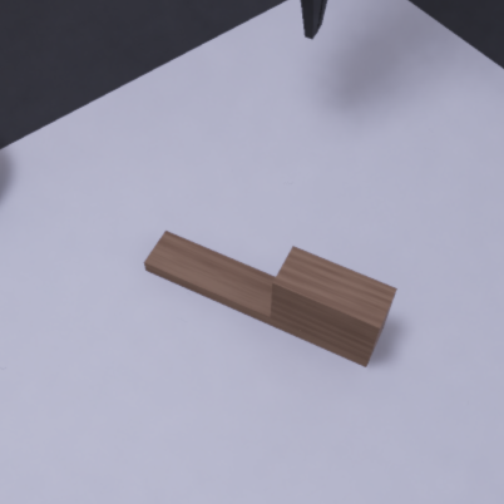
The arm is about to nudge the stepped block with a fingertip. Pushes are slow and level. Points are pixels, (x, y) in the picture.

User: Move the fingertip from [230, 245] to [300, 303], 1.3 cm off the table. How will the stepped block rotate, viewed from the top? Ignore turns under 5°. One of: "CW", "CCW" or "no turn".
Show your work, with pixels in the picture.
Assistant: In the picture, it goes mostly right.
The center of mass is at [304, 300]. Projected to the push's height, it's at [303, 307].
The push's line passes through the center of mass.
Pushing right, through the center of mass, slides it with almost no turn.
Answer: no turn
